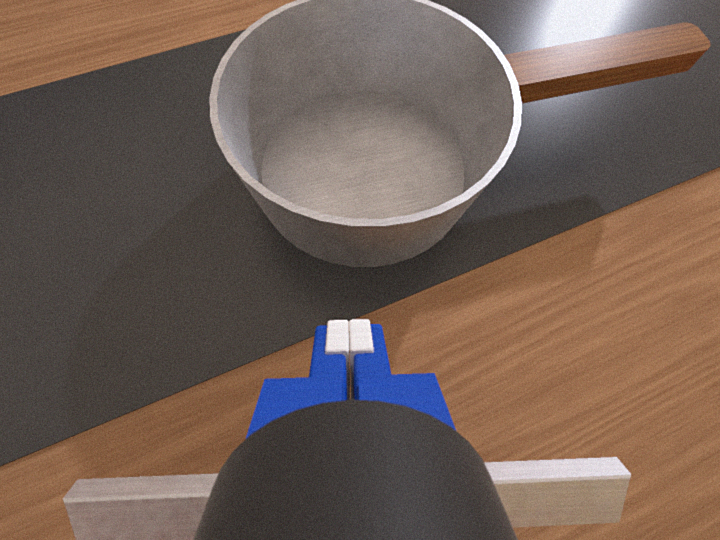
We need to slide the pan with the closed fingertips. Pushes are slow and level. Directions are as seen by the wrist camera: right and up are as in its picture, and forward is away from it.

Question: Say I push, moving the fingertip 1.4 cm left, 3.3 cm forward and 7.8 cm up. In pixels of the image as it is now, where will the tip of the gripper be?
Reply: (320, 164)

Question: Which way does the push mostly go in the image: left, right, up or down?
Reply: up

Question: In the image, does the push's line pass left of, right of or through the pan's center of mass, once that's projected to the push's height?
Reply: Left of it

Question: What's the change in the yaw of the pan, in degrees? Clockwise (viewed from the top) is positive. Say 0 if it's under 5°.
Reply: 9

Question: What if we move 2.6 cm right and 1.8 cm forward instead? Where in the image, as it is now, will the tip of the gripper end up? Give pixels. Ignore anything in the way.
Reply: (411, 340)

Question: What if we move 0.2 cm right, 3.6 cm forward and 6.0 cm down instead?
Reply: (354, 463)

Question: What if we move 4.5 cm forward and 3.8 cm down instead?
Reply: (351, 408)

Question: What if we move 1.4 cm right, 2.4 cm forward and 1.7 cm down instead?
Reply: (383, 377)

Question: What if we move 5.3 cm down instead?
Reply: (349, 489)

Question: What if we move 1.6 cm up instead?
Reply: (349, 306)

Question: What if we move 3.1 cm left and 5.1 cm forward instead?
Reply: (290, 329)

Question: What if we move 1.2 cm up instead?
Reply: (349, 316)
